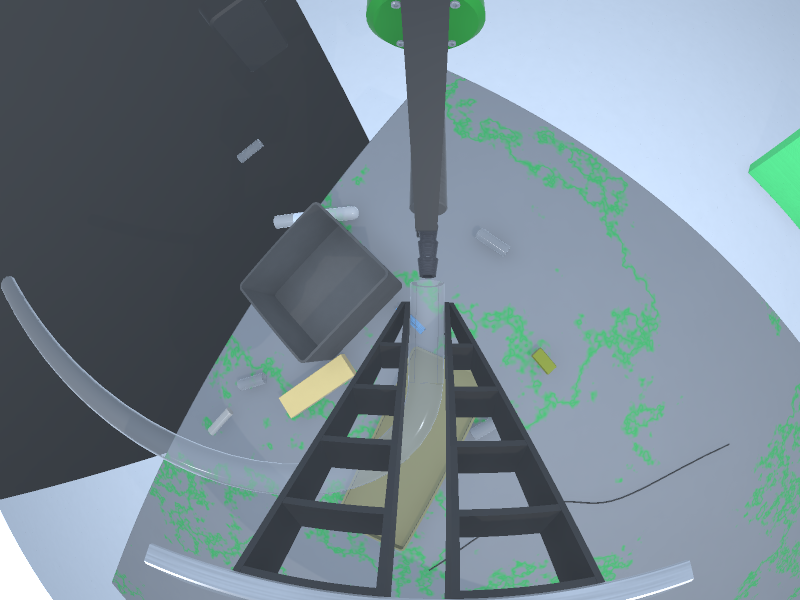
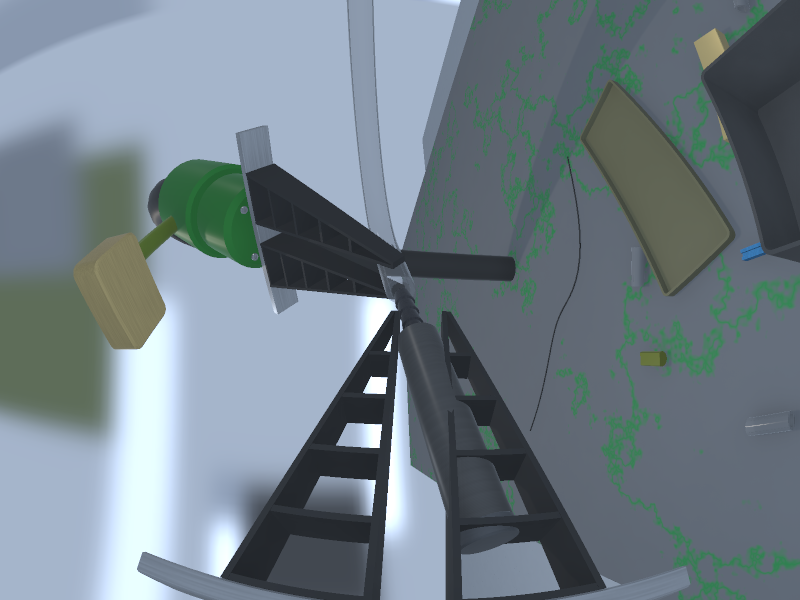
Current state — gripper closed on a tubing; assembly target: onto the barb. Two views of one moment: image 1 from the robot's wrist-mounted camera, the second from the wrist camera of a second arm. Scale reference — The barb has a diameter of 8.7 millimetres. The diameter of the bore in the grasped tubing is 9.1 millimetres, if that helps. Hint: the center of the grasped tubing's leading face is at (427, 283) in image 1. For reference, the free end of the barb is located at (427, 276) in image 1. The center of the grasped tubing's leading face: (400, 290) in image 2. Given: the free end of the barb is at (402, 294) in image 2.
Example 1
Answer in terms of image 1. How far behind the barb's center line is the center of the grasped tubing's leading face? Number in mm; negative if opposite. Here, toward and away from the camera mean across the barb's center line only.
0
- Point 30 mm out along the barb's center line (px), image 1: (426, 350)
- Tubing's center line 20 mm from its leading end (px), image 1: (426, 332)
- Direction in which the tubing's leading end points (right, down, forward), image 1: [0.03, -0.98, 0.19]
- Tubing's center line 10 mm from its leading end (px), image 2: (396, 279)
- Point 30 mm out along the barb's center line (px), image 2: (390, 261)
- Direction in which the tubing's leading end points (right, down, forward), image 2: [0.21, 0.58, -0.79]
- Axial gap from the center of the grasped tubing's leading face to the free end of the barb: 3 mm
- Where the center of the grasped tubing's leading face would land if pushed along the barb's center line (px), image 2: (402, 294)
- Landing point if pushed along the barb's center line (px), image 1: (427, 276)
